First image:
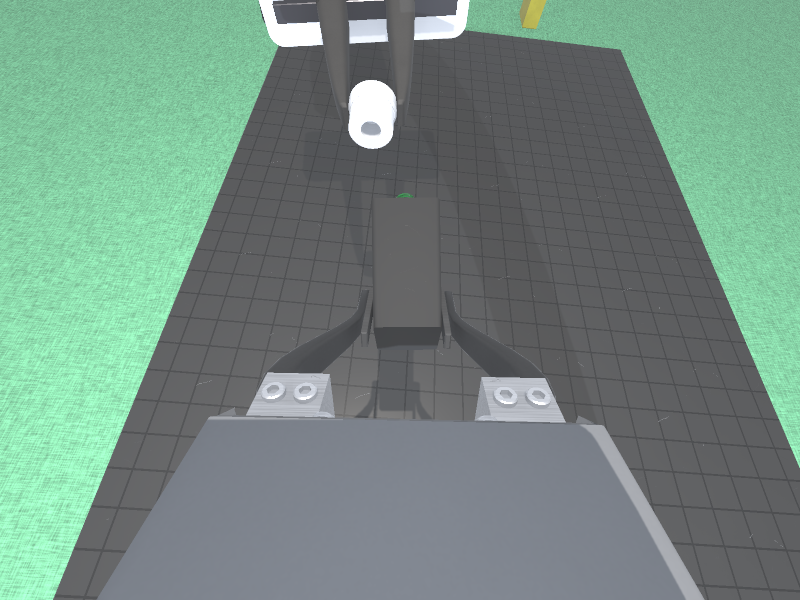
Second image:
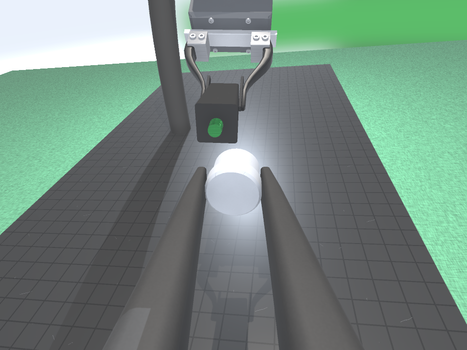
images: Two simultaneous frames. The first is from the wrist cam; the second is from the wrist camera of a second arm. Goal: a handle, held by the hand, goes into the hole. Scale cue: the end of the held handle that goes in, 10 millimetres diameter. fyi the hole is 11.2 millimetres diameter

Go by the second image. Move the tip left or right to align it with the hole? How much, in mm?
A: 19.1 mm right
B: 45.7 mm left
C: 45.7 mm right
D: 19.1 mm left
A

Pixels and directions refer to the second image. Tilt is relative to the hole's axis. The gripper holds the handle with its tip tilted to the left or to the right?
The tip is tilted to the right.

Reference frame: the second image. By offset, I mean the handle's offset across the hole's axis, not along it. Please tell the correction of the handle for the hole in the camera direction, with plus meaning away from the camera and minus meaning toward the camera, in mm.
-5.6 mm

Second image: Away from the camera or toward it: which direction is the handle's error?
Away from the camera.
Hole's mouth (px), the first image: (370, 130)
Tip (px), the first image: (405, 199)
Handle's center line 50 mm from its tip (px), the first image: (406, 288)
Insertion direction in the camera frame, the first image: [0.02, -0.89, 0.45]
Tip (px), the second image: (214, 131)
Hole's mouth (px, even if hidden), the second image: (236, 168)
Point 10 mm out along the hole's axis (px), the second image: (238, 159)
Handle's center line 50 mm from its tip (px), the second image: (221, 106)
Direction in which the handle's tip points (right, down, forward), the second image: [-0.07, 0.54, -0.84]
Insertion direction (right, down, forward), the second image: [-0.10, 0.54, -0.84]
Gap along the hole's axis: 49.6 mm
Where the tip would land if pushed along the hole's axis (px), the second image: (201, 168)
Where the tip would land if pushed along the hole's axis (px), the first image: (406, 131)
